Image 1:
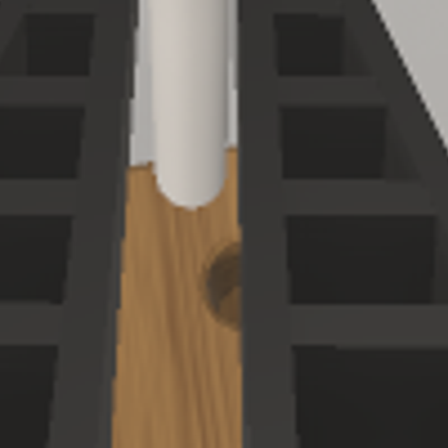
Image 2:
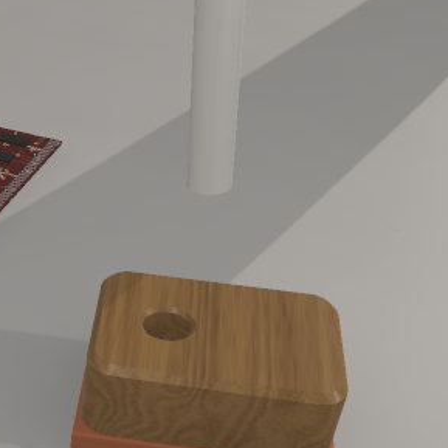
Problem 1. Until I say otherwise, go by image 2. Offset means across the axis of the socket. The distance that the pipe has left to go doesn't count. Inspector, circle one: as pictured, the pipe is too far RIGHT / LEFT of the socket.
Right
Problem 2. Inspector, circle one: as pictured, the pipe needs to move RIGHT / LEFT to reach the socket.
Left
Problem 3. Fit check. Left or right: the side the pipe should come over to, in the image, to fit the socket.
Left
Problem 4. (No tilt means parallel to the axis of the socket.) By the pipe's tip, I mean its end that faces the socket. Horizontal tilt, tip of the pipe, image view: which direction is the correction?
Left
